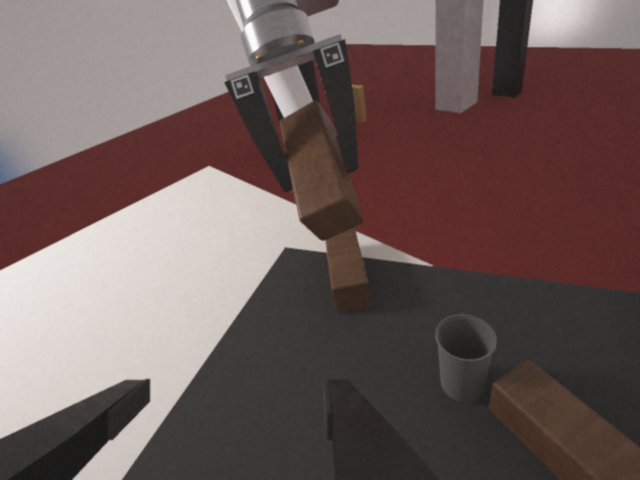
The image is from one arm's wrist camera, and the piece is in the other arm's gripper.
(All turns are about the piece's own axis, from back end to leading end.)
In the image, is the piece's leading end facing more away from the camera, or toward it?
toward
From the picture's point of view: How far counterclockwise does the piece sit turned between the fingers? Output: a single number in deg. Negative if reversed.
13.6
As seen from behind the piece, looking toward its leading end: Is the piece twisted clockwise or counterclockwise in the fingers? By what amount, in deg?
clockwise, 13.6°
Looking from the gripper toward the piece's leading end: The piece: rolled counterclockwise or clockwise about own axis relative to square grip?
clockwise
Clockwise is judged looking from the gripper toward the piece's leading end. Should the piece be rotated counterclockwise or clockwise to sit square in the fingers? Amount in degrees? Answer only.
counterclockwise, 13.6°
